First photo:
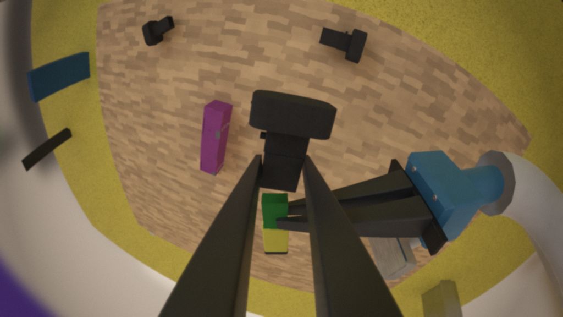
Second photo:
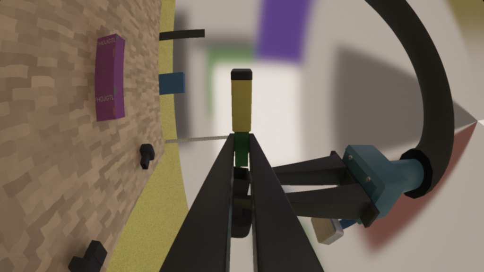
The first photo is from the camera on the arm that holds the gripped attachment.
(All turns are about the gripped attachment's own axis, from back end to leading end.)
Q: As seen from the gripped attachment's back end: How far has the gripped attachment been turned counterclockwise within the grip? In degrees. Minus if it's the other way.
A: 1

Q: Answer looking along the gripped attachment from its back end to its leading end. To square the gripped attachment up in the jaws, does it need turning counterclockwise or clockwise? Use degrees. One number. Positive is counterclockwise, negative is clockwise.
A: -1

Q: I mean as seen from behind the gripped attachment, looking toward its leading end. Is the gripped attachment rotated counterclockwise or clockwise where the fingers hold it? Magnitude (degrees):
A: 1° counterclockwise
